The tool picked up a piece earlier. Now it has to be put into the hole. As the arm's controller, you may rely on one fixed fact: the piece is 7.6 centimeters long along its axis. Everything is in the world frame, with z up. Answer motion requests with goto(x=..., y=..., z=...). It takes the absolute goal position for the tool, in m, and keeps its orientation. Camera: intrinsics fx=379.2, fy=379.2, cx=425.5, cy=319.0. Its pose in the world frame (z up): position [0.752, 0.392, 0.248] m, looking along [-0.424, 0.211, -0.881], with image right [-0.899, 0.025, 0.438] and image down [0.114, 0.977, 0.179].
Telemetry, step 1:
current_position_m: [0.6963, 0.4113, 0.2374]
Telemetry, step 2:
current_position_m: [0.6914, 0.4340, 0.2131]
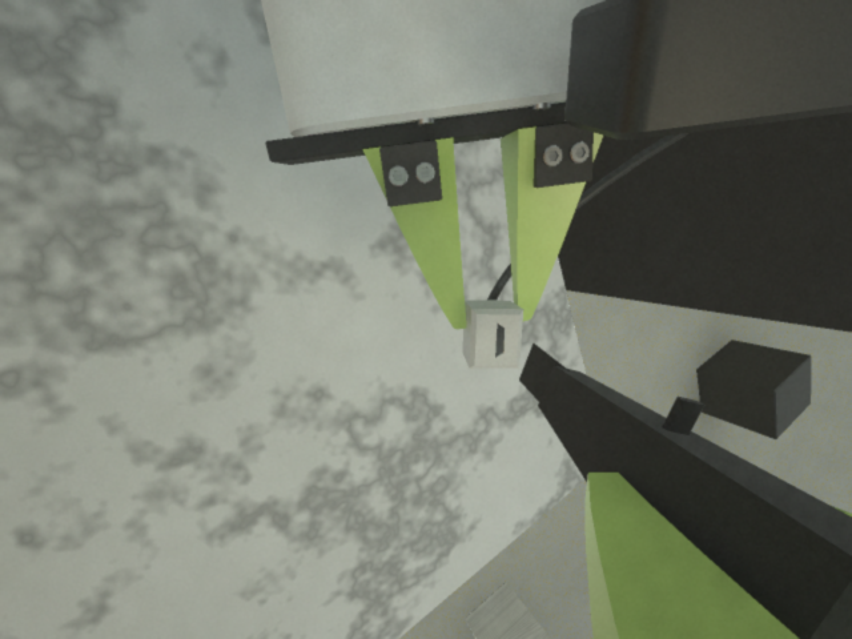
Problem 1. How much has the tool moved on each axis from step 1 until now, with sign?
[-0.0049, 0.0227, -0.0243]
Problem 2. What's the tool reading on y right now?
0.4340 m
